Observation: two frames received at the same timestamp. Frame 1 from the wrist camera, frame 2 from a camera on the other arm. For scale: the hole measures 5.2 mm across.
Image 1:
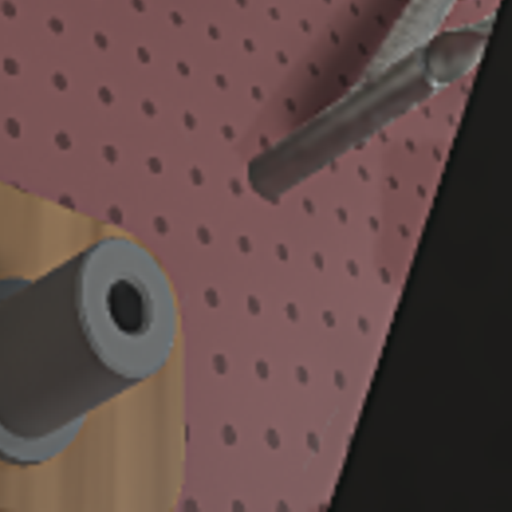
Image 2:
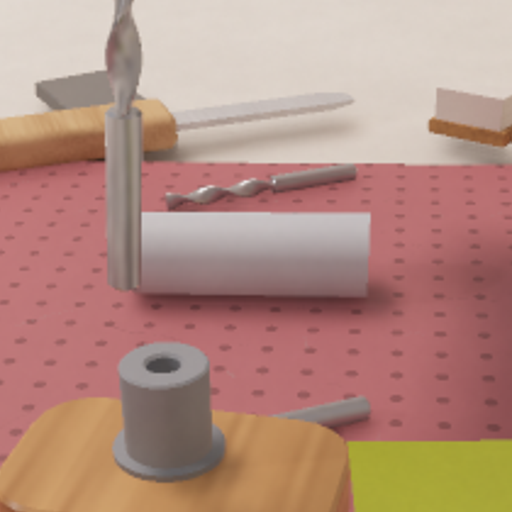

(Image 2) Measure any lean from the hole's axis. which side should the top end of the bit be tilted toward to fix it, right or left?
left

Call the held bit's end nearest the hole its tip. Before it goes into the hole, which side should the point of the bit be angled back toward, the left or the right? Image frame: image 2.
It should be angled back toward the right.

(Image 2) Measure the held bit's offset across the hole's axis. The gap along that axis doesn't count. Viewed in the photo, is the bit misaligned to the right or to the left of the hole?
Left

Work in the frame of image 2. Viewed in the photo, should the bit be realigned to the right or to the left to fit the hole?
Right

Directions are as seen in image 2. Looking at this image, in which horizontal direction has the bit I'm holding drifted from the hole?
To the left.

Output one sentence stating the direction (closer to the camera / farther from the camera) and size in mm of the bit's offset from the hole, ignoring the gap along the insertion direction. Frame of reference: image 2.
The bit is 5.2 mm closer to the camera.
